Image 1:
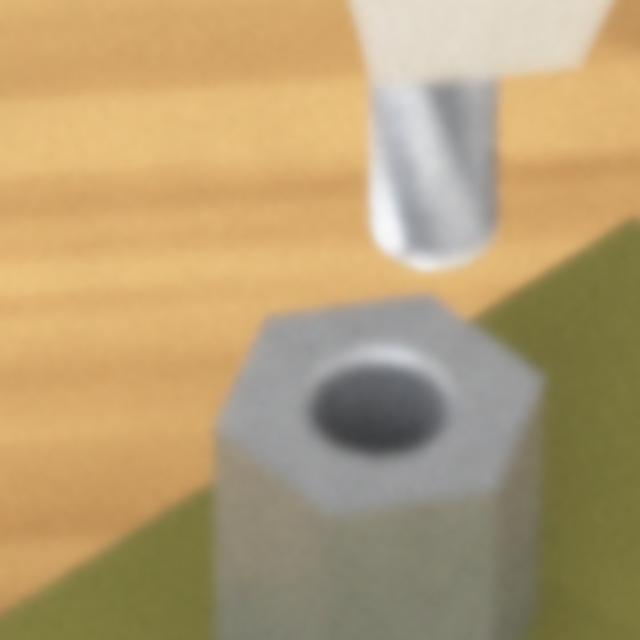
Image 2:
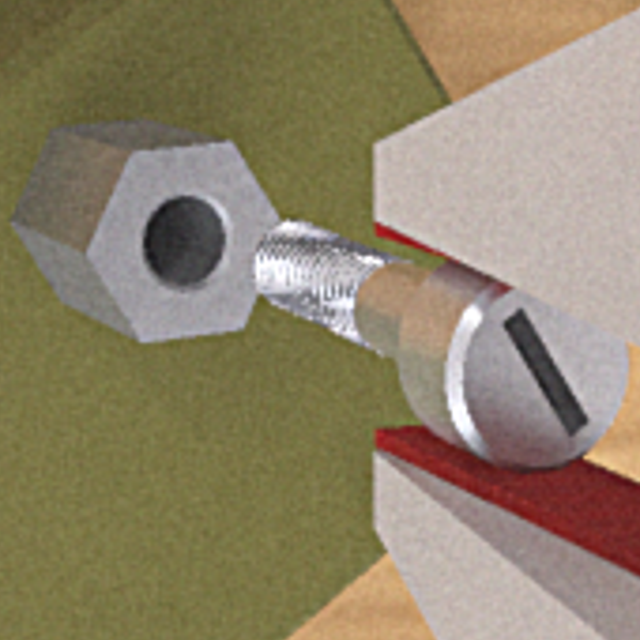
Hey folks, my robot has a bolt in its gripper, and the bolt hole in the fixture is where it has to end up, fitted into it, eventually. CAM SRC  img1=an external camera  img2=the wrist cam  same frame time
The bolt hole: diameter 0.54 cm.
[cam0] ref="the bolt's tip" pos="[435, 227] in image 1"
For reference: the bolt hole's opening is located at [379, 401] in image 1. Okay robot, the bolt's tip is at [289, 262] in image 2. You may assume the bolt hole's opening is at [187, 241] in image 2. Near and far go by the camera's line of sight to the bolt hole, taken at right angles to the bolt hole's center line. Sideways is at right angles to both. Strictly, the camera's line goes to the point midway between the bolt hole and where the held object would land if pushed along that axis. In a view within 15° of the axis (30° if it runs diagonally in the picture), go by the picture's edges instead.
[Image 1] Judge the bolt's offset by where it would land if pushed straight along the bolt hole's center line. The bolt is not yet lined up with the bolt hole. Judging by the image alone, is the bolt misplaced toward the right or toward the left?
Toward the right

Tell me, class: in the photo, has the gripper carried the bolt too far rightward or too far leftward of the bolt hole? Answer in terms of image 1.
It has carried it too far rightward.
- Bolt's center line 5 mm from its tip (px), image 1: [434, 132]
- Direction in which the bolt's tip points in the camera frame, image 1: [0.01, 0.70, 0.71]
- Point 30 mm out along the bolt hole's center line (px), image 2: [469, 347]
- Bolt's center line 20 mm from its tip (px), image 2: [484, 346]
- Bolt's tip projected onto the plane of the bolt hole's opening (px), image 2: [219, 237]
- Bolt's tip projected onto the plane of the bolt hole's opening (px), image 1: [431, 392]
